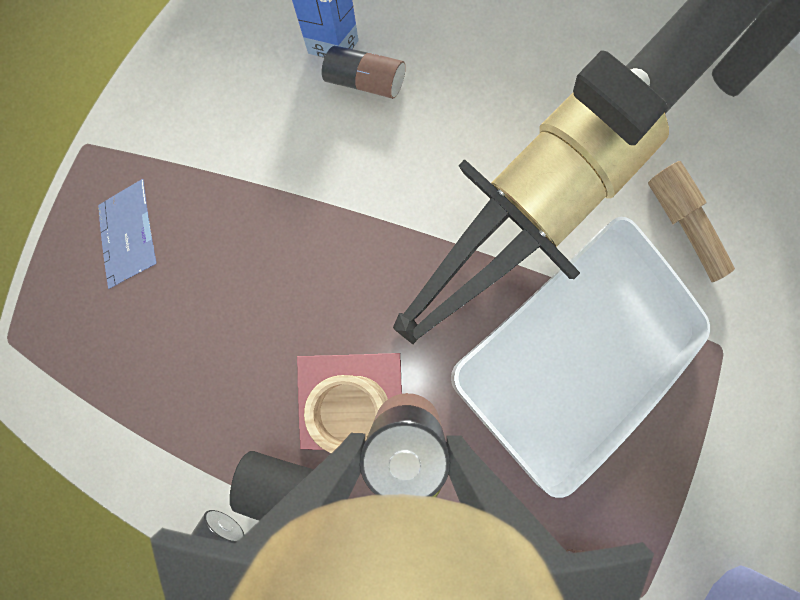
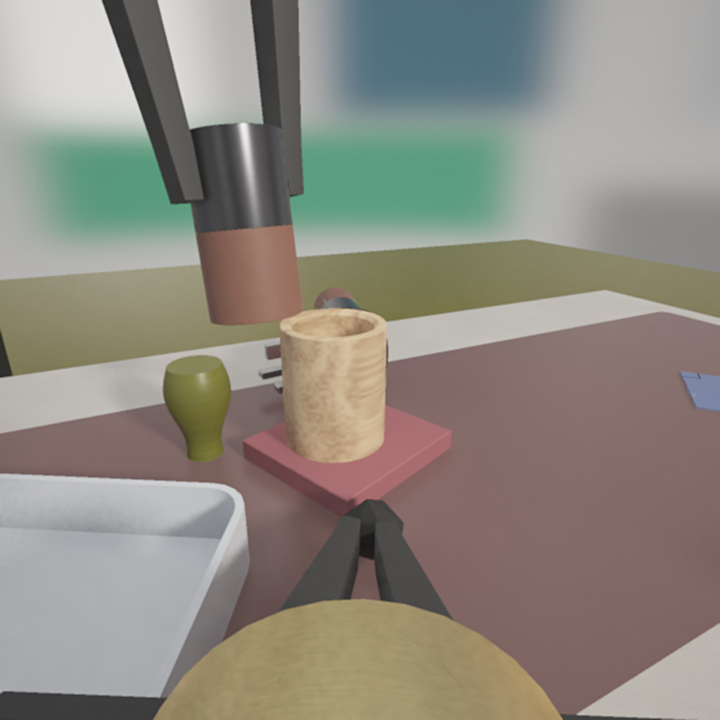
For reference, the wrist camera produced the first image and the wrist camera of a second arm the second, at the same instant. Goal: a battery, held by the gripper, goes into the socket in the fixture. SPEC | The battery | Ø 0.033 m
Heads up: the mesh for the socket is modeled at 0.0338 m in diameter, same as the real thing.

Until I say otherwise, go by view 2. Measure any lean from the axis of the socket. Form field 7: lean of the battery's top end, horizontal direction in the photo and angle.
Left, 4°

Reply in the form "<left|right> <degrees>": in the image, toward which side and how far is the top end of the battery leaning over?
left 4

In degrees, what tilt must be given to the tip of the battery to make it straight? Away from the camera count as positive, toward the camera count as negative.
+6°

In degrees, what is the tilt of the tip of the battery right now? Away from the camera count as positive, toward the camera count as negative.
-6°

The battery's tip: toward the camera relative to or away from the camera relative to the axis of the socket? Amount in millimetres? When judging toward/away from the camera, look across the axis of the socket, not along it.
18.3 mm toward

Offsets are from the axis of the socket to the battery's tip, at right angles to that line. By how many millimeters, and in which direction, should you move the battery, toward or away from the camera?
18.3 mm away from the camera
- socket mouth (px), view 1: [343, 415]
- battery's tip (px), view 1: [407, 424]
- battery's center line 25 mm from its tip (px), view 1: [406, 438]
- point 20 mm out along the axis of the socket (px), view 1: [337, 419]
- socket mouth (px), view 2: [333, 322]
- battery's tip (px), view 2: [257, 316]
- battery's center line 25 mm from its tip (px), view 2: [247, 245]
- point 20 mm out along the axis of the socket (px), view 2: [332, 273]
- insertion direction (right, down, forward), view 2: [0.00, 0.93, 0.36]
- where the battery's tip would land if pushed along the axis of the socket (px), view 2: [259, 339]
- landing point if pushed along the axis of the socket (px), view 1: [407, 423]
